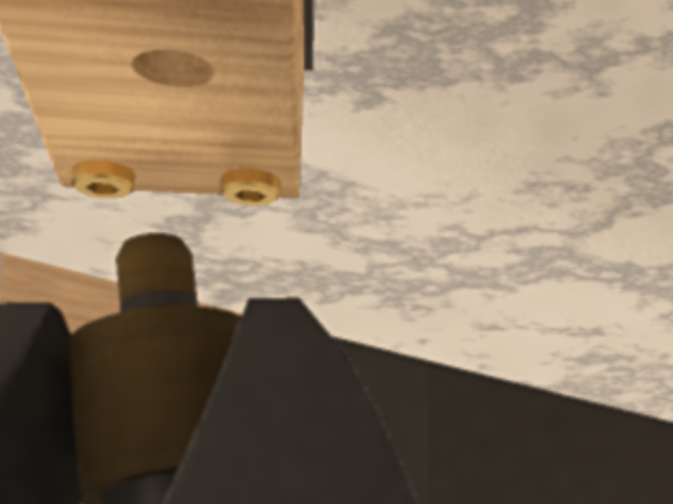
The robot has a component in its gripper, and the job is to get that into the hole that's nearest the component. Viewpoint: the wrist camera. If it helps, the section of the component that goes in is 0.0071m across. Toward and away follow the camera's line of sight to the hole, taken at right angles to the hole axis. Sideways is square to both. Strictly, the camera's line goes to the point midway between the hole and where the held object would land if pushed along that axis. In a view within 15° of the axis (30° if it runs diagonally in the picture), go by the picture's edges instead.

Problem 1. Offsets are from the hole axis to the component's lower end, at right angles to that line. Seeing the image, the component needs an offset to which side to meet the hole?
The right

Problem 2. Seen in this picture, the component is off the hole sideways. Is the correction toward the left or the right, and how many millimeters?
Toward the right, 1 mm

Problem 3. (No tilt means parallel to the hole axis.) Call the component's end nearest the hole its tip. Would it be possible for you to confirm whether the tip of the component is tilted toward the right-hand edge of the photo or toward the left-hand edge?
It is tilted toward the left-hand edge.

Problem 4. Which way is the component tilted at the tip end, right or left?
Left

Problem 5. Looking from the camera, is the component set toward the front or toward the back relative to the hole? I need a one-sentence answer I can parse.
It is set toward the front.
